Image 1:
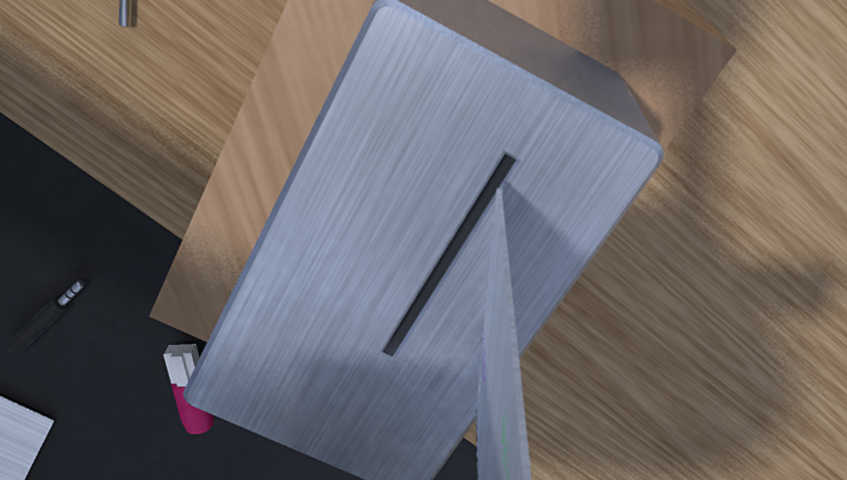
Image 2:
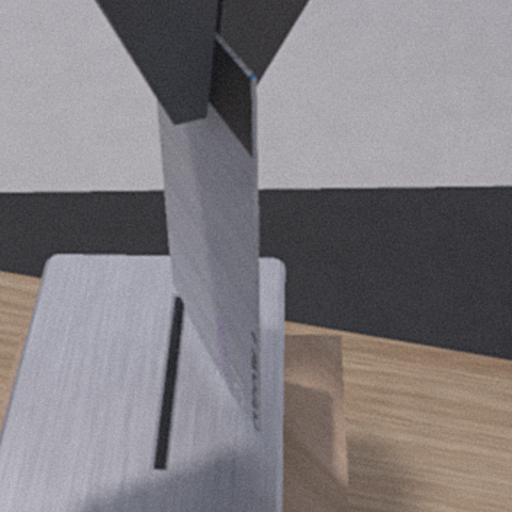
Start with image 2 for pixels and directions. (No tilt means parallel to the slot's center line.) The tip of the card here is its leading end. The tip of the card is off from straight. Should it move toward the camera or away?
away
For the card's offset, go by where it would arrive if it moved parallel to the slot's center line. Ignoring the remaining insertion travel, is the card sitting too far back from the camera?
No.
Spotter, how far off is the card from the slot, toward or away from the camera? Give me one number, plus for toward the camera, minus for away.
+1.9 mm
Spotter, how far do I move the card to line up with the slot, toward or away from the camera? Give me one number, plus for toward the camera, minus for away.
-1.9 mm
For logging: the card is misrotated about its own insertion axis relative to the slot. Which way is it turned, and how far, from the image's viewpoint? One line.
counterclockwise 25 degrees
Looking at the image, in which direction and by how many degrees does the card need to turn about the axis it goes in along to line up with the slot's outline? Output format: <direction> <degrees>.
clockwise 25
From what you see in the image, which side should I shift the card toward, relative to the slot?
The left
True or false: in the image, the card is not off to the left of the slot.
True
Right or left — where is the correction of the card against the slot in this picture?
Left
